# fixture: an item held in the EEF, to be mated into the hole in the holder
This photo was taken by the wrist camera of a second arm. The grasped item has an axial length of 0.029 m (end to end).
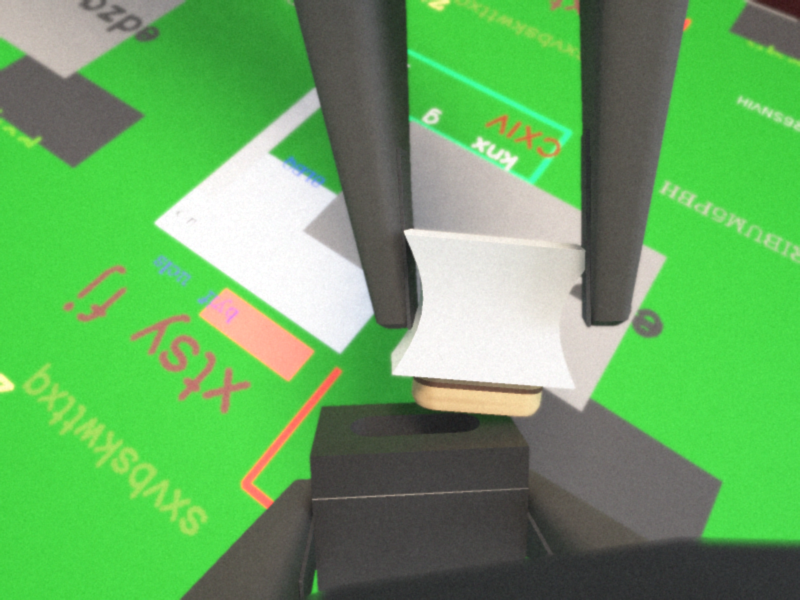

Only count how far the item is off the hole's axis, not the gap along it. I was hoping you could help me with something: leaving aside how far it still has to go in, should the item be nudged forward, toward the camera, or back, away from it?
forward

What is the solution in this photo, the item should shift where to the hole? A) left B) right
A

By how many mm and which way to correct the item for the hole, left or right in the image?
10.3 mm left

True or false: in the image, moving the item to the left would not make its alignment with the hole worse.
True

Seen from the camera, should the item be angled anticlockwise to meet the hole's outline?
Yes

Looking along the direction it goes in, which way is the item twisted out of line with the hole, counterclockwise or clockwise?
It's twisted 2° clockwise out of line.

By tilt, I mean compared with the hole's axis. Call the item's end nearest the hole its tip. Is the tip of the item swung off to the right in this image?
No.

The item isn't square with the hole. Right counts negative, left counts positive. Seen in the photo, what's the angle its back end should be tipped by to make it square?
7°

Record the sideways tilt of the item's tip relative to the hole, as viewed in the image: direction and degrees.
Left, 7°

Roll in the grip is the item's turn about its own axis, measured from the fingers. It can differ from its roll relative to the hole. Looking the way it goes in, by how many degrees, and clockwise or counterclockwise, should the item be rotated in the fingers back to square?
It should be rotated 15° clockwise back to square.
